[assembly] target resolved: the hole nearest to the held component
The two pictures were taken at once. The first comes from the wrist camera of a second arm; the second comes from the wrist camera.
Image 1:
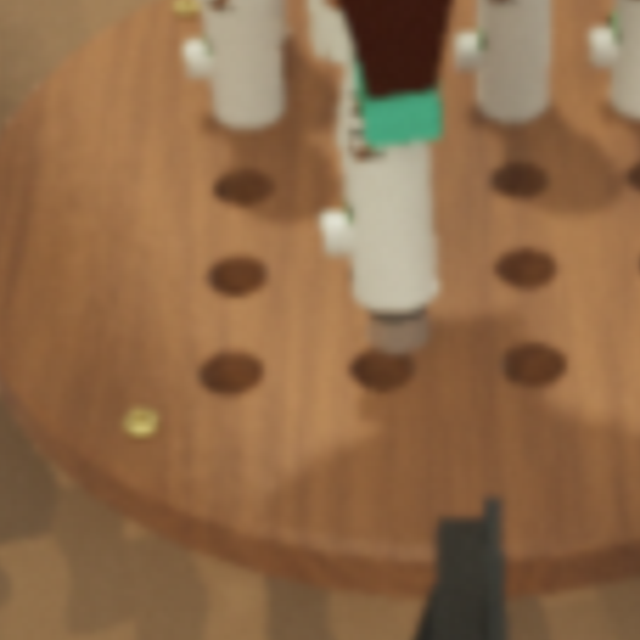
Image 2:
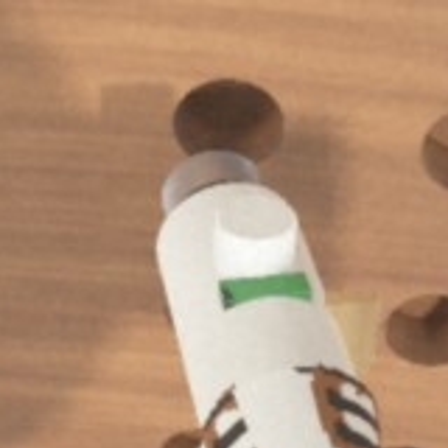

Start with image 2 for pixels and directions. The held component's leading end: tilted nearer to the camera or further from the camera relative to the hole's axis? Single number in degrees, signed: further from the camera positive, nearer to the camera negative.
+3
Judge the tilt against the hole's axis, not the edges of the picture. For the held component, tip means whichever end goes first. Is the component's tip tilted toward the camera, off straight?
No.
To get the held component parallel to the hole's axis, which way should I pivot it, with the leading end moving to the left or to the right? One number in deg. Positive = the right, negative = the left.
+14
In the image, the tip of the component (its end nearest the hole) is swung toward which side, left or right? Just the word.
left
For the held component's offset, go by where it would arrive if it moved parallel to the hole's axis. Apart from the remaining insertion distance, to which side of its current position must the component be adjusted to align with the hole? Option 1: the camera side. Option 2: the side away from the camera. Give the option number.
1
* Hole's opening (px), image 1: (382, 368)
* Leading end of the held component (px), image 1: (399, 339)
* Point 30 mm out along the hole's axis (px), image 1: (372, 184)
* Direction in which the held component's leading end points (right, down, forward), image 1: [0.05, 0.83, 0.56]
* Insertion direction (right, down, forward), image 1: [0.01, 0.66, 0.75]
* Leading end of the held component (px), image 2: (211, 190)
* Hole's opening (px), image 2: (228, 125)
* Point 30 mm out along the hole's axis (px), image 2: (198, 385)
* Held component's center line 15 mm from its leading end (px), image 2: (249, 310)
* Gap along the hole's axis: 5.7 mm
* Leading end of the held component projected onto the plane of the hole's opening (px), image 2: (217, 149)
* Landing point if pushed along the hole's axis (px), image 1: (400, 372)
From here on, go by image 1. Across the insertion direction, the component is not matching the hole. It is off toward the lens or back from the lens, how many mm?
Toward the lens, 0.8 mm.
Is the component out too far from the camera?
No
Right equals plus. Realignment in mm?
-2.4 mm
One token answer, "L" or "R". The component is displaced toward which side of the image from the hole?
R
